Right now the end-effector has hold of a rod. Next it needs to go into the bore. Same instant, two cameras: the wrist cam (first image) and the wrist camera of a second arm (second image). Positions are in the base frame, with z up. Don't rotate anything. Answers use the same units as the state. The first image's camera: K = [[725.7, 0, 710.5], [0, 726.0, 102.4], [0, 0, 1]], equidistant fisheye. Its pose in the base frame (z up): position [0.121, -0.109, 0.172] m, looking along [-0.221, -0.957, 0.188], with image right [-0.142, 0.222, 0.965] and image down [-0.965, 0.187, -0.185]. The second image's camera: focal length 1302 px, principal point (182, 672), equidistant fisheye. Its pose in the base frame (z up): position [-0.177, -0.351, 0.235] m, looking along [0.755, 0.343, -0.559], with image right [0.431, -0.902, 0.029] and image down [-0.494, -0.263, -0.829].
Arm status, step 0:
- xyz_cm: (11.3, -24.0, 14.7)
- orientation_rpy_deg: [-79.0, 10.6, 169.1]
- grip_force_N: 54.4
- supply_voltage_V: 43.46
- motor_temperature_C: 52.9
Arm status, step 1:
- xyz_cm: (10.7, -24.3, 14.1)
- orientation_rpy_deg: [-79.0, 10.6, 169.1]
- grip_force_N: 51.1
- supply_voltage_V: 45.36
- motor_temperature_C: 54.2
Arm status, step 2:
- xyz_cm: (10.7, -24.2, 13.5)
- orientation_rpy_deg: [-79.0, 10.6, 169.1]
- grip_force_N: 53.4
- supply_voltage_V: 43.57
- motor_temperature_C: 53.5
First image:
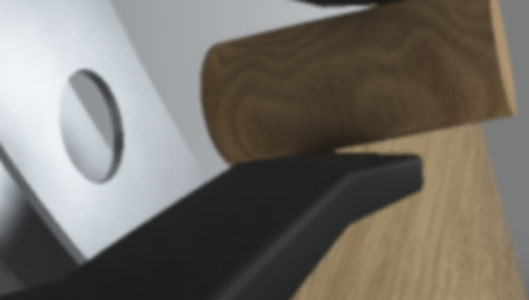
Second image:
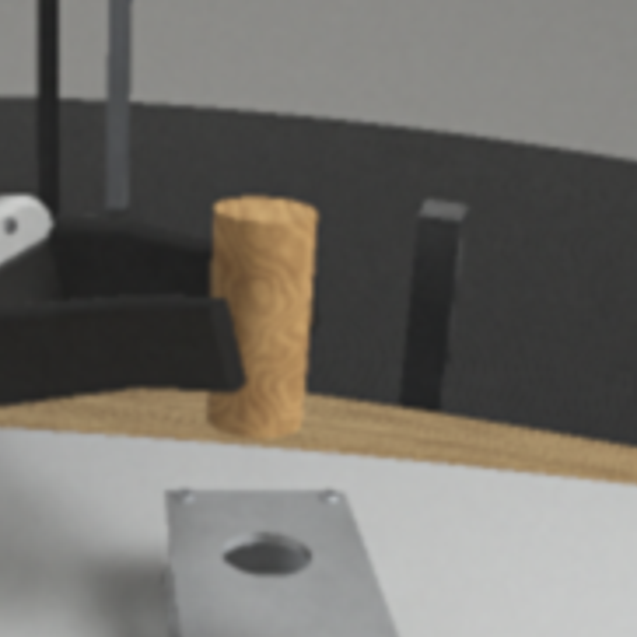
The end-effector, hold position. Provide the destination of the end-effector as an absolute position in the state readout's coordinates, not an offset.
(10.7, -24.2, 13.5)
